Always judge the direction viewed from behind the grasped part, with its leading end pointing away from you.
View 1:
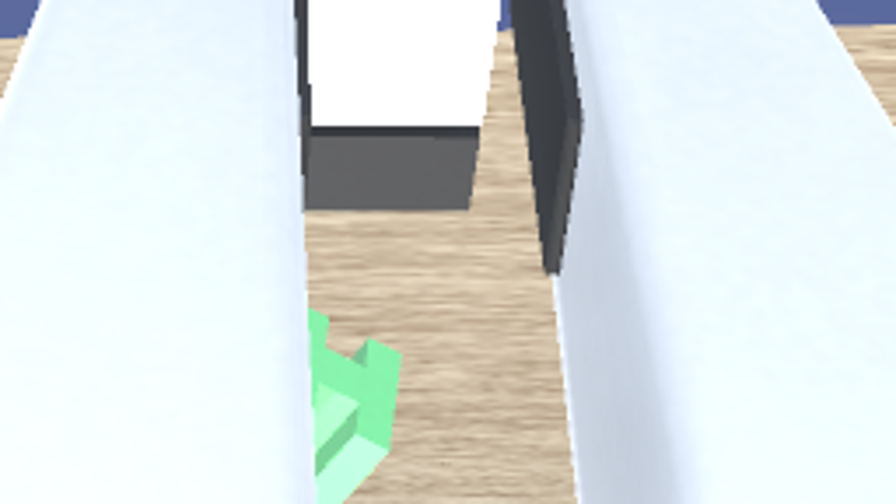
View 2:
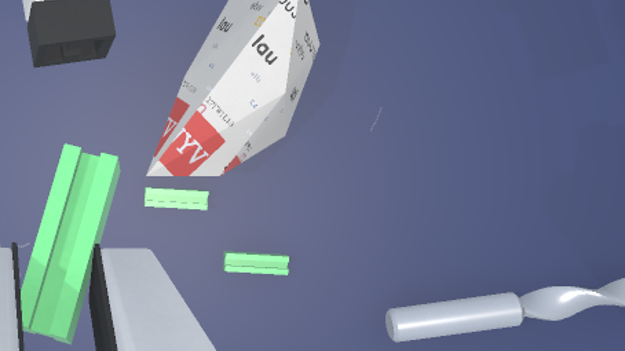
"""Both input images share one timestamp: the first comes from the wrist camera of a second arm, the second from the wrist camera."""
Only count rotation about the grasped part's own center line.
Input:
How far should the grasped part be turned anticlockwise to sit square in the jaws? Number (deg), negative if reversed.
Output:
-11.5
